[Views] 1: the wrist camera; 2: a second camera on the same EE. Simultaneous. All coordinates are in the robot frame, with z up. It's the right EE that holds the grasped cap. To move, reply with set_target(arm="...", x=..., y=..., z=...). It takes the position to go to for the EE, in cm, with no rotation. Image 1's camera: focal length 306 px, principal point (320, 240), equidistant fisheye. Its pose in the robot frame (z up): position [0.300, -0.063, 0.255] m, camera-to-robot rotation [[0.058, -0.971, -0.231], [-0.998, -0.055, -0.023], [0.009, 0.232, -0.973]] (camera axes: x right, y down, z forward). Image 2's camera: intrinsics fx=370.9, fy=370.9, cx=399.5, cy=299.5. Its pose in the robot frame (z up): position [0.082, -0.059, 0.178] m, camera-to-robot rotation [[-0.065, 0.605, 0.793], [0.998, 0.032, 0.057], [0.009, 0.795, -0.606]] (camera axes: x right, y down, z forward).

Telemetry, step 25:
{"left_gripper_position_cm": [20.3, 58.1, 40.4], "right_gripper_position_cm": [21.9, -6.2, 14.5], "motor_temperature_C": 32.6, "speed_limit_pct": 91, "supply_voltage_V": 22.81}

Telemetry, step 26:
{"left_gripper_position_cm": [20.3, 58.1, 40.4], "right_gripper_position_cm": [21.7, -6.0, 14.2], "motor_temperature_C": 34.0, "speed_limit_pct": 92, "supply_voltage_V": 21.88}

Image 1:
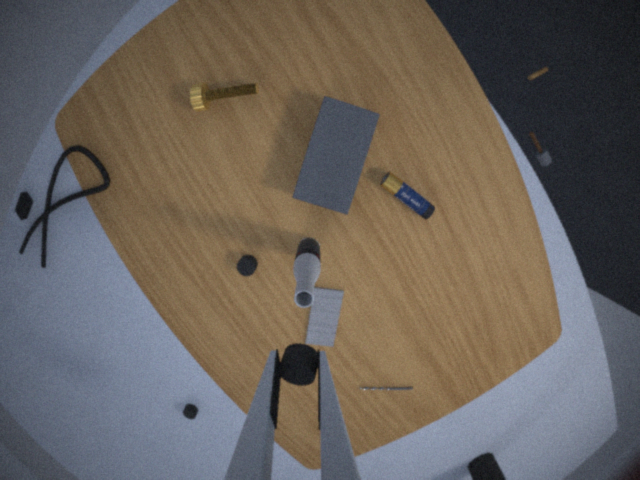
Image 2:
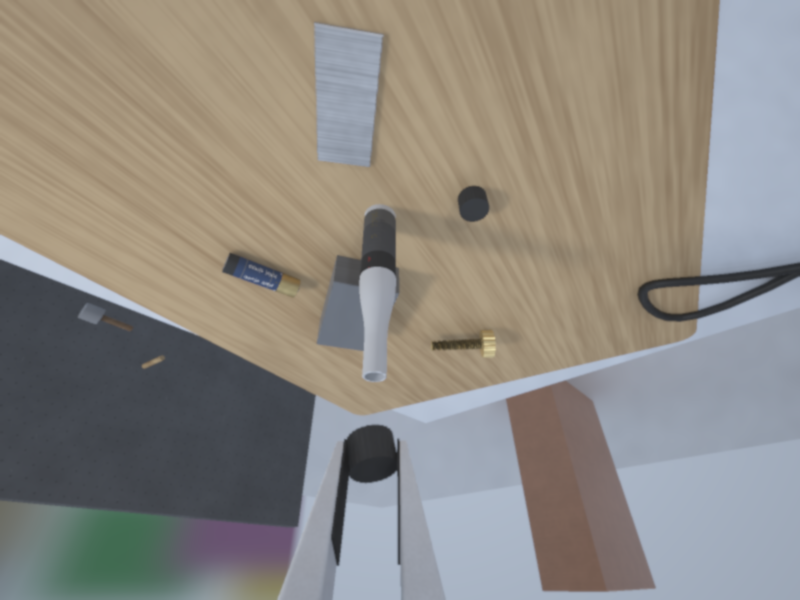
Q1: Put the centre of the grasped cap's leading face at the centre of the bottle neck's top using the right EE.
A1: set_target(arm="right", x=23.2, y=-5.9, z=11.1)
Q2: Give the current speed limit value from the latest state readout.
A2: 92%
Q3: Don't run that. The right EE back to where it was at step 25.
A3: set_target(arm="right", x=21.9, y=-6.2, z=14.5)
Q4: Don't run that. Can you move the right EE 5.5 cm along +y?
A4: set_target(arm="right", x=21.7, y=-0.5, z=14.2)
